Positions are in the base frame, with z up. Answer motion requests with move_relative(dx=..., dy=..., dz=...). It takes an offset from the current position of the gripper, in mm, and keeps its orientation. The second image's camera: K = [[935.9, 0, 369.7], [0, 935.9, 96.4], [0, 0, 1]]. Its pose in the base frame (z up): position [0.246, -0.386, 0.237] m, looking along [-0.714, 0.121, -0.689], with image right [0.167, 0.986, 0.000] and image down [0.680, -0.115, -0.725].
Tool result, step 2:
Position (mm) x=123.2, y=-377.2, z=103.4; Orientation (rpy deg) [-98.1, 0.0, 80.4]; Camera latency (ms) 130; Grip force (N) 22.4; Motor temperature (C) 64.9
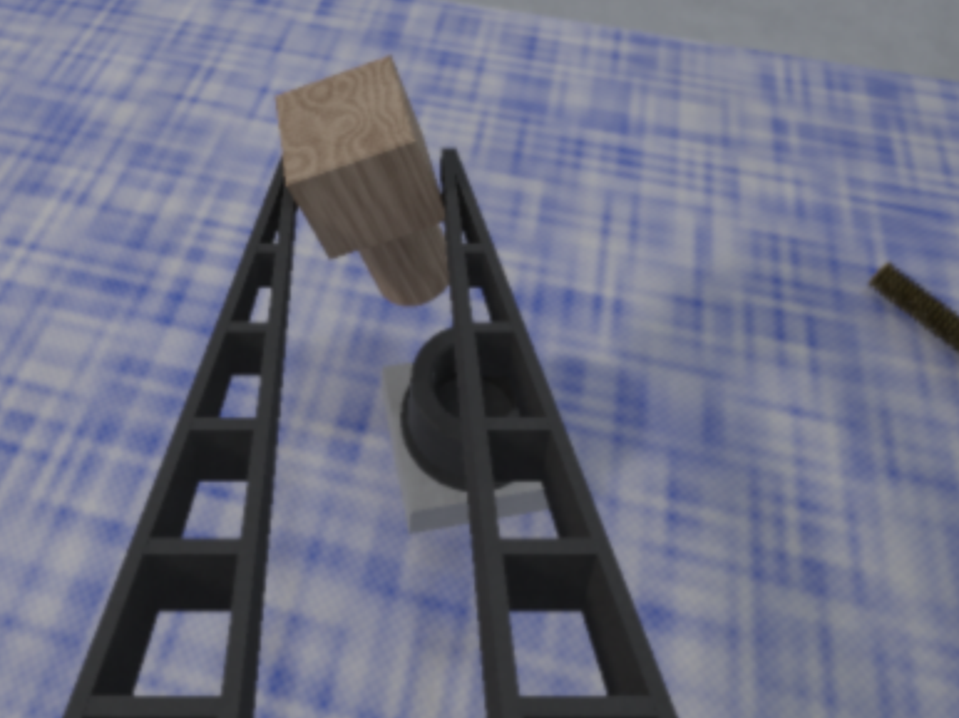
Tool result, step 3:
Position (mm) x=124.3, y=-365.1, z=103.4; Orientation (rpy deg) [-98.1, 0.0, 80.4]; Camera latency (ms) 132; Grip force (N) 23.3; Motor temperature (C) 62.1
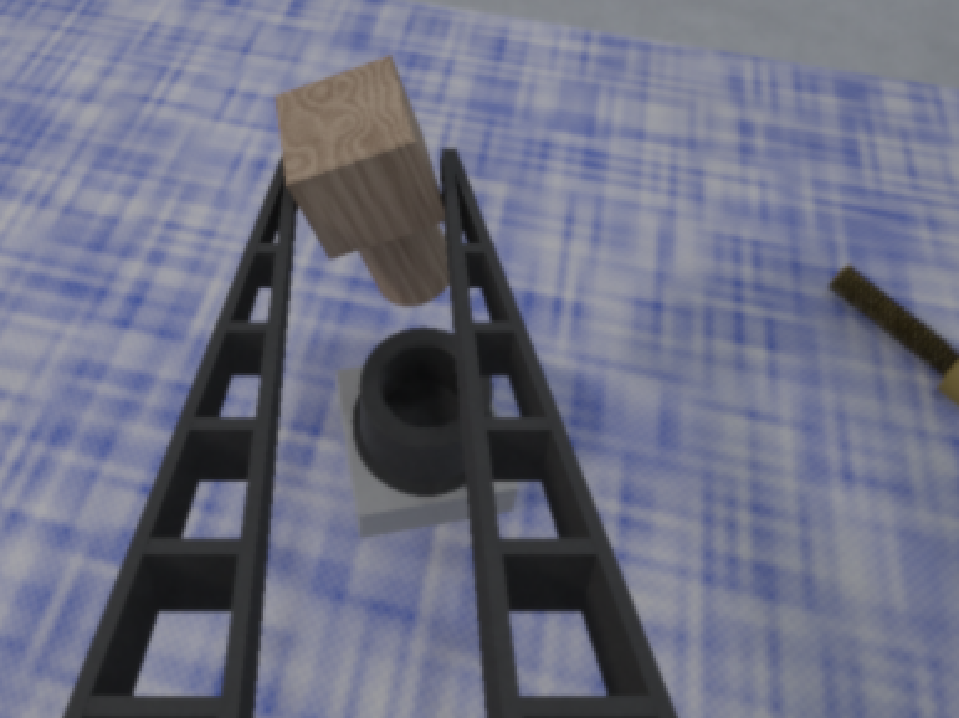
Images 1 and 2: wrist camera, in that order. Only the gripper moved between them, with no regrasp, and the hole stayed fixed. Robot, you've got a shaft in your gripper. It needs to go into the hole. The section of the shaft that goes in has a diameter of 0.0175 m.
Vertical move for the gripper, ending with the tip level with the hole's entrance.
move_relative(dx=0.0, dy=0.0, dz=-36.4)
